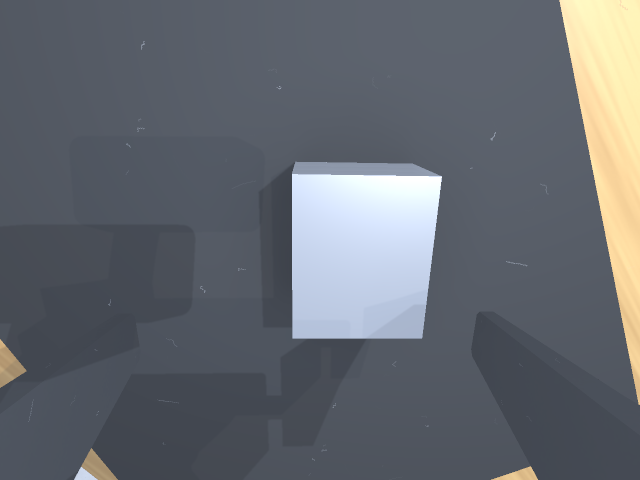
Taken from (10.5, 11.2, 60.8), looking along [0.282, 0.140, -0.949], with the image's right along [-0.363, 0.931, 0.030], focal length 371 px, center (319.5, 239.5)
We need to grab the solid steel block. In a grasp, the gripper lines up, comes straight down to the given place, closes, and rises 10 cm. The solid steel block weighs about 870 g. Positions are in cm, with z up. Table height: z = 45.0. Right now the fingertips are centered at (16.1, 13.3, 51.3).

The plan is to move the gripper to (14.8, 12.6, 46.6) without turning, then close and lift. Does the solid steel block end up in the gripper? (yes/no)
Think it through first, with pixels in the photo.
Open fingertips: (178, 236) and (425, 237)
Their height above the table: 1.6 cm
Way in: clear.
The fingers overlap it by 2.0 cm from their tips.
Width at the pads: 4.9 cm
Once gripped, the pads press on it head-on.
Weight: about 870 g
Center of mass: (356, 246), 0.3 cm horizontally from the middle of where it's gripped
The pads can hold that.
Answer: yes

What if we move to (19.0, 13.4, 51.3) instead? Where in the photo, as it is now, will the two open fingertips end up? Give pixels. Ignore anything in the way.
(120, 410) and (434, 406)

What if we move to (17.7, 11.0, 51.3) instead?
(48, 353) and (383, 350)
